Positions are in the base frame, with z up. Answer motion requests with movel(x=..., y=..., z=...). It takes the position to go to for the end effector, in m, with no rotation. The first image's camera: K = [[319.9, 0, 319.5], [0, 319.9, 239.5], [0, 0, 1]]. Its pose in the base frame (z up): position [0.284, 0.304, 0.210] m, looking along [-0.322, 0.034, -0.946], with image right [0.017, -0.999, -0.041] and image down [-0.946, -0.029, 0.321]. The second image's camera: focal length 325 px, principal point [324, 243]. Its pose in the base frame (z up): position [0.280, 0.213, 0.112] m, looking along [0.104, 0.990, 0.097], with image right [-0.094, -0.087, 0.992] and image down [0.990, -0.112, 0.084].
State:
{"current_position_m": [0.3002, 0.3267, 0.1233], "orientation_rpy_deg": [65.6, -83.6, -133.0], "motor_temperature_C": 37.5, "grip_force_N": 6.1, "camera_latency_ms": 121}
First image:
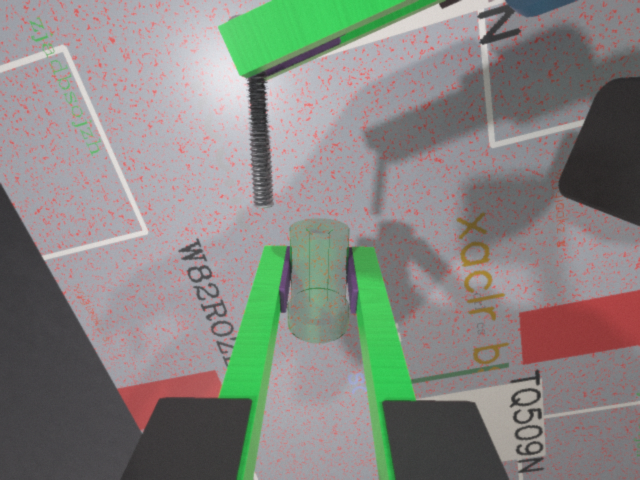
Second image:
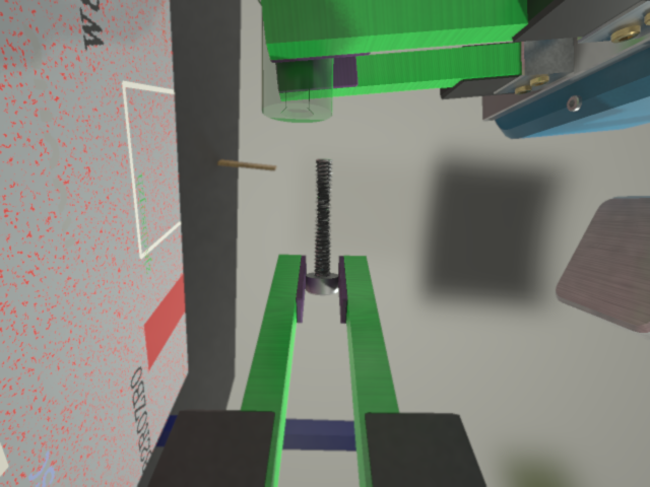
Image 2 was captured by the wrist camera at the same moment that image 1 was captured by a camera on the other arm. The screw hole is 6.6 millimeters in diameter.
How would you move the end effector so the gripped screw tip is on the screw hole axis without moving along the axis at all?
movel(x=0.3009, y=0.3109, z=0.1143)
